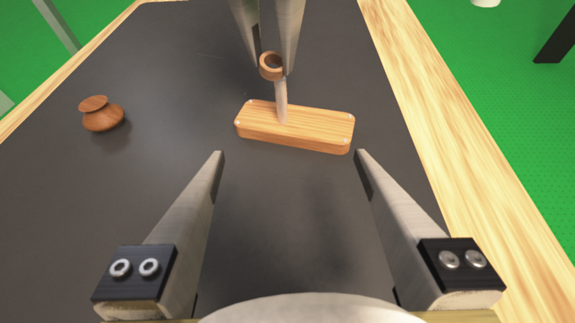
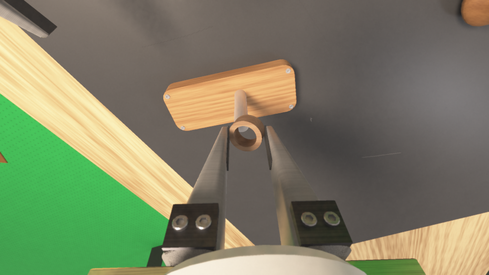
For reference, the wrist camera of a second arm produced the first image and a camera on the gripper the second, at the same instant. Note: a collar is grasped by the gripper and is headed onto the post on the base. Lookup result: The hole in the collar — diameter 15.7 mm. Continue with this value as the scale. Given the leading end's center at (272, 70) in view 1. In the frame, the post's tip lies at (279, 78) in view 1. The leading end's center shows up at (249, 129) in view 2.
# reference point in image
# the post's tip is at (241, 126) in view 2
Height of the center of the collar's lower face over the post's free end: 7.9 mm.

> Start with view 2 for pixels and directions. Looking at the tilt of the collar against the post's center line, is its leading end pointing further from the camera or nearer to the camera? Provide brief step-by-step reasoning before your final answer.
Leading end at (249, 129)
10 mm back along its center line: (245, 136)
If it were straight, that would be at (249, 138)
The difference has a component of 1.9 px nearer to the camera
At about 1.18 px/mm, that's 1.9 / 1.18 = 1.6 mm
Its rear end leans asin(1.6 / 10) = 9° that way, so its leading end points further from the camera
Answer: Further
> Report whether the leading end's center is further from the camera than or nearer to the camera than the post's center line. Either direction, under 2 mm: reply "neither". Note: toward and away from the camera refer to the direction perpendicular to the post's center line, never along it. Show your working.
View 2: leading end at (249, 129), post at (241, 126)
View 1: leading end at (272, 70), post at (279, 78)
Let g be the gap along the axis, d the offset away from view 2's camera, and s the offset to the right in view 2
s ≈ 5.3 mm
In view 2 it looks 2.4 mm out along the axis: 0.59 g + 0.81 d - 0.02 s = 2.4
In view 1 it looks 6.9 mm out along the axis: 0.84 g + 0.47 d + 0.26 s = 6.9
Solving: g = 8.2 mm, d = -2.9 mm
Answer: Nearer
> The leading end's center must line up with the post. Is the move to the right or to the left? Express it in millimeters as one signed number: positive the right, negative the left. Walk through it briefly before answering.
Leading end at (249, 129), post at (241, 126)
Gap along the axis ≈ 7.9 mm
Pushed straight on, it lands at (248, 122)
Its miss has a component of 7.2 px to the right
Scale that way ≈ 1.37 px/mm
Offset = 7.2 / 1.37 = 5.3 mm
Answer: -5.3
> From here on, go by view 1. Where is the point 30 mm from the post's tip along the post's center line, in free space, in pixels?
(277, 44)
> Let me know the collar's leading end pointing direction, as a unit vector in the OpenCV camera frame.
[-0.15, 0.39, 0.91]
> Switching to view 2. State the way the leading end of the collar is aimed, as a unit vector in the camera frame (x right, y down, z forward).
[0.27, -0.48, 0.83]
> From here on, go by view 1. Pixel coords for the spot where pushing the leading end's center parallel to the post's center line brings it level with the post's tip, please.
(273, 78)
